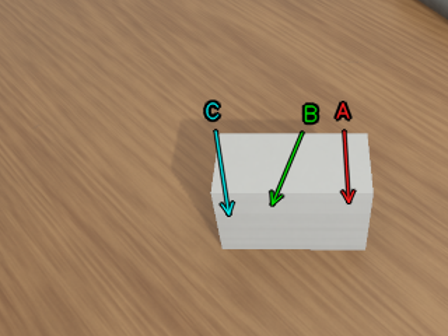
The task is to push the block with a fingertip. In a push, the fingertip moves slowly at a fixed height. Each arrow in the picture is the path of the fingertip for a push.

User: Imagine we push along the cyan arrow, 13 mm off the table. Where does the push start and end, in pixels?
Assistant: From [215, 130] to [228, 214]

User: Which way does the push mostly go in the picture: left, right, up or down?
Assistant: down

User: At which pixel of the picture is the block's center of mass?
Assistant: [293, 192]

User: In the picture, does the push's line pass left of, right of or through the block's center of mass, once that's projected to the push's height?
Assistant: Left of it

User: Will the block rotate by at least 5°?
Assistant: Yes
